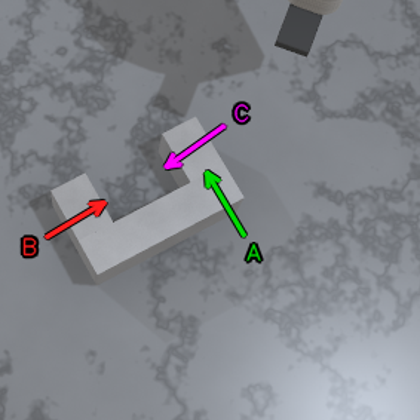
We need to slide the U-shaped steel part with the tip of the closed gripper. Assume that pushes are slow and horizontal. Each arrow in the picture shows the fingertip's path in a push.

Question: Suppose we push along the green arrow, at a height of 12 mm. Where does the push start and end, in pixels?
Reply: From (244, 235) to (207, 173)

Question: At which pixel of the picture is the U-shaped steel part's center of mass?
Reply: (150, 209)

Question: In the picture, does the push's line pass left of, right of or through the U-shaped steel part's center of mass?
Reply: Right of it

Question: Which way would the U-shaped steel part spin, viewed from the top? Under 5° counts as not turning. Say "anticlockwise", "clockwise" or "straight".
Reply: anticlockwise
